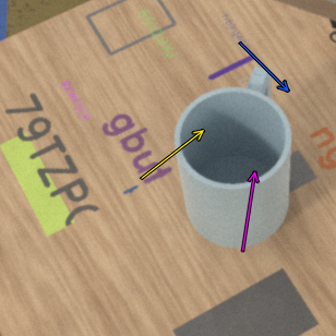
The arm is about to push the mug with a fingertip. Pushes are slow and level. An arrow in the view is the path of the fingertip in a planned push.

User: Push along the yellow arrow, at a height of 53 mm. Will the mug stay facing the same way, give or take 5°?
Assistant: No.
